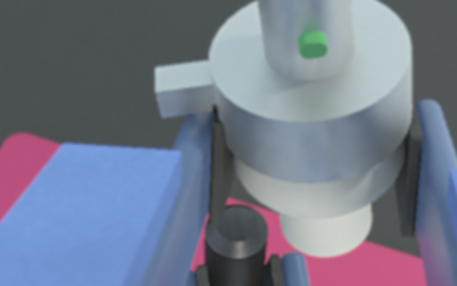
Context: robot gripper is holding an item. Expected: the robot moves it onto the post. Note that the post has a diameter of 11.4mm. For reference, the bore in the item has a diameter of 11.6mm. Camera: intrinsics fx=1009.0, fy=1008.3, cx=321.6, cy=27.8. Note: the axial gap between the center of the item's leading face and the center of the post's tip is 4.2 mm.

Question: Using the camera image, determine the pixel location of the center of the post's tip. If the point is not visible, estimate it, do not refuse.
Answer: (237, 223)
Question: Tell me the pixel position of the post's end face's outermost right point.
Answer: (257, 226)
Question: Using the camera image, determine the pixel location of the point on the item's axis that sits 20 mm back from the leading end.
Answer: (318, 140)
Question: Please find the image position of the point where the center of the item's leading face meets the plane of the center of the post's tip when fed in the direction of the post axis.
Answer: (324, 234)
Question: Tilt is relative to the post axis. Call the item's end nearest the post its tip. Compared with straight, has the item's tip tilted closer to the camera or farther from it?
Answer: Closer to the camera.
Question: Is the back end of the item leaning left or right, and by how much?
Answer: Left, 10°
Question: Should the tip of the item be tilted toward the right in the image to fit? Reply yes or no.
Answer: no
